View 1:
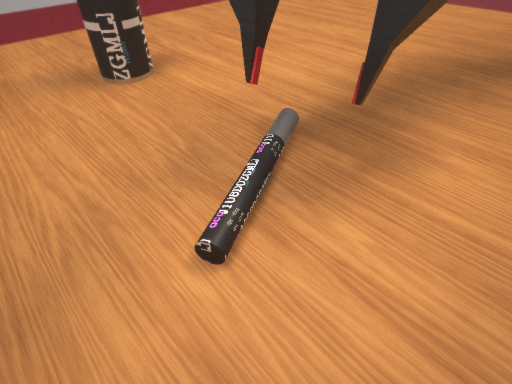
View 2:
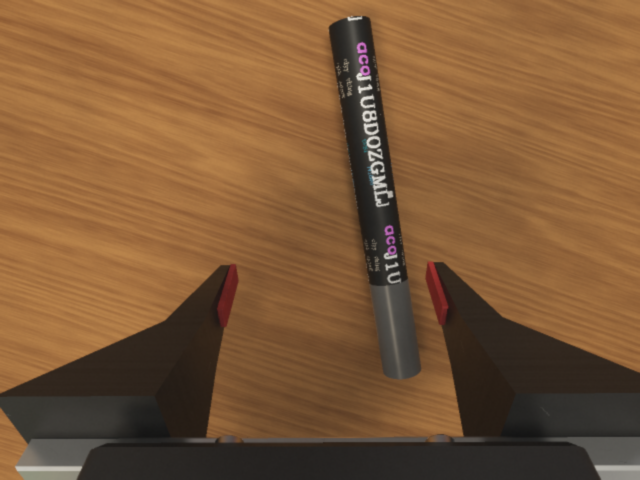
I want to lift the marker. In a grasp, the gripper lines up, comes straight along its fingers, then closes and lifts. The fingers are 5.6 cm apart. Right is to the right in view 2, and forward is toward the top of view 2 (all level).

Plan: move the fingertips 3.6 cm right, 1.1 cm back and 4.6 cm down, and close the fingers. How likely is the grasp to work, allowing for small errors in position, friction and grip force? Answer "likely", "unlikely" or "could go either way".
could go either way
